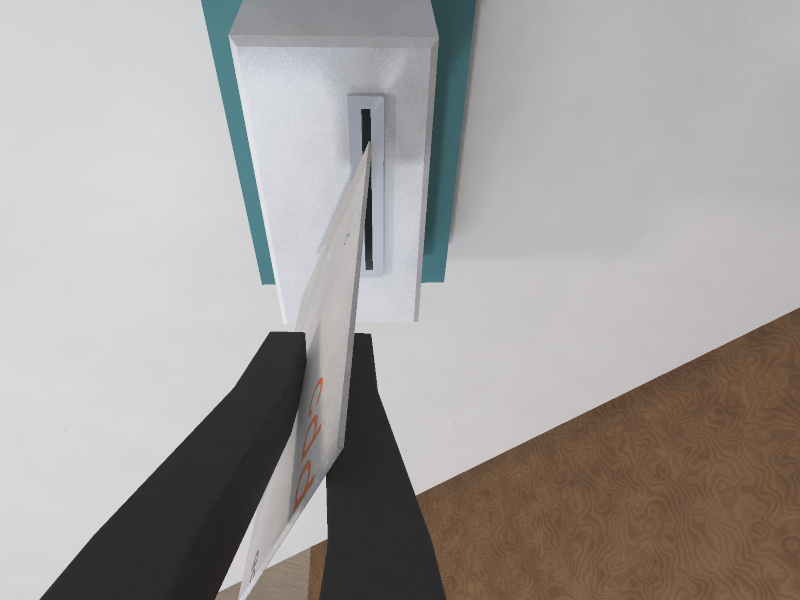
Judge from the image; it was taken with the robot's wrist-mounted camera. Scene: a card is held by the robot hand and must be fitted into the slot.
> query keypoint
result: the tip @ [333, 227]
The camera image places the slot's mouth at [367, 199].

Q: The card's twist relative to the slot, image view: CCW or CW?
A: CW
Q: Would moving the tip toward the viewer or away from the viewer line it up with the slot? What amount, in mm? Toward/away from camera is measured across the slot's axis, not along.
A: 0 mm
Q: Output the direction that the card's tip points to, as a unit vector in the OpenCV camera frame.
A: [0.00, -0.66, 0.75]
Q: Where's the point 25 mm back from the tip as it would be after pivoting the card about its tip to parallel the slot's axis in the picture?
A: [329, 294]
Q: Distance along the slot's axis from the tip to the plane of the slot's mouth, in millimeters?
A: 14 mm
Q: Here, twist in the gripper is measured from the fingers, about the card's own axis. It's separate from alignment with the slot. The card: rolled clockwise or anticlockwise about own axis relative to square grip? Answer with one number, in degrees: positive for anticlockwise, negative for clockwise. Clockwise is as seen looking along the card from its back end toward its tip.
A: -23
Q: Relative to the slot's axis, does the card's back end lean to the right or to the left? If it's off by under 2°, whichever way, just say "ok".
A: Left
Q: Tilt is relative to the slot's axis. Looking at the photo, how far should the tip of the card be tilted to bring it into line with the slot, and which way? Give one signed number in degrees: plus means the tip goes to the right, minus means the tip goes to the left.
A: -3°
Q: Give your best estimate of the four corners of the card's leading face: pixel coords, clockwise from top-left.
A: [366, 145], [370, 147], [306, 294], [303, 293]
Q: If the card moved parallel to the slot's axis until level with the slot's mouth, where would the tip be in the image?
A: [335, 197]
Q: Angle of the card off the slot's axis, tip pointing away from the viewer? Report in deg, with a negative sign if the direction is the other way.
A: 5
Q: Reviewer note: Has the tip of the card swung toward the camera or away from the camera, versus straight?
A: The tip has swung 5° away from the camera.
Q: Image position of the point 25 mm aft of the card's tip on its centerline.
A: [323, 287]
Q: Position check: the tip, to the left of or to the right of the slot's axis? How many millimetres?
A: 9 mm left
